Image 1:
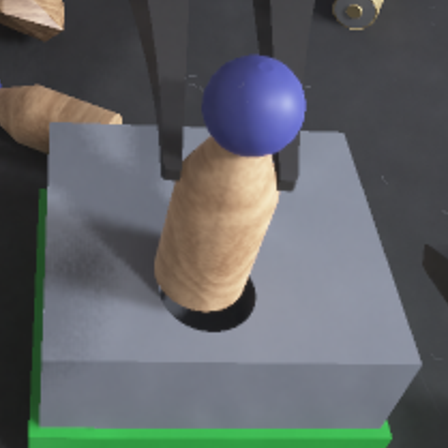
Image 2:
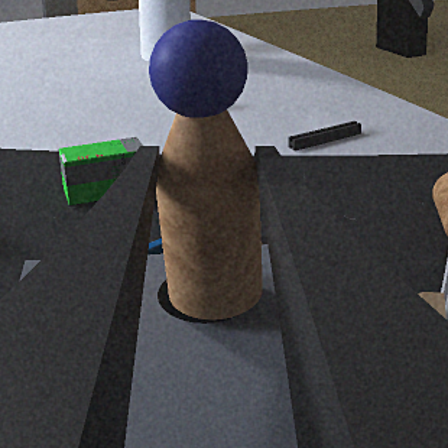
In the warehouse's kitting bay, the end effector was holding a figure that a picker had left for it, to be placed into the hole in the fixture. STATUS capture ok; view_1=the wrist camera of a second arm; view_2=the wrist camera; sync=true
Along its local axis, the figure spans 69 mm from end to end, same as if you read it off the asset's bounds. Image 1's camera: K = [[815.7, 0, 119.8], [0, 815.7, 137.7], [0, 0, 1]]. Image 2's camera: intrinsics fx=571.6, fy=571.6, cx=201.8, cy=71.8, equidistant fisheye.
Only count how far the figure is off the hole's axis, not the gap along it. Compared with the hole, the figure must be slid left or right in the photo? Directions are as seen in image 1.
Right
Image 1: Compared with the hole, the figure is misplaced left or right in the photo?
Left
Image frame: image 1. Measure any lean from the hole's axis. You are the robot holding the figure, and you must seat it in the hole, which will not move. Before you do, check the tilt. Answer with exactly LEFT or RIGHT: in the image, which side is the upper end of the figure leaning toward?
RIGHT
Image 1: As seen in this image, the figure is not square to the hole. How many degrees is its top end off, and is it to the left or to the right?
2.3 degrees, to the right
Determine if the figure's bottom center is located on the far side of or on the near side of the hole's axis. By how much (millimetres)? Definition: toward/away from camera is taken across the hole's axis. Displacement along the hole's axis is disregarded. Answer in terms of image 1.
2.4 mm to the far side
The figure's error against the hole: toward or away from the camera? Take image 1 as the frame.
Away
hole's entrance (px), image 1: (207,289)
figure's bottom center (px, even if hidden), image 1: (199,273)
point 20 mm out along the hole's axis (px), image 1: (220,240)
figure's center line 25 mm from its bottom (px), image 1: (219,210)
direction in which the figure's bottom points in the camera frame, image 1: [-0.13, 0.71, 0.69]
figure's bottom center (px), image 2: (215,291)
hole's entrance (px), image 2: (206,293)
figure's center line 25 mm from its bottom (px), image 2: (209,206)
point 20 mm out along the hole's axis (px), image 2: (203,227)
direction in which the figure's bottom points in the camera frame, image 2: [0.07, 0.97, 0.25]
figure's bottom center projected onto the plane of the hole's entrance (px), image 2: (215,299)
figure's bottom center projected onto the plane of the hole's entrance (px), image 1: (197,279)
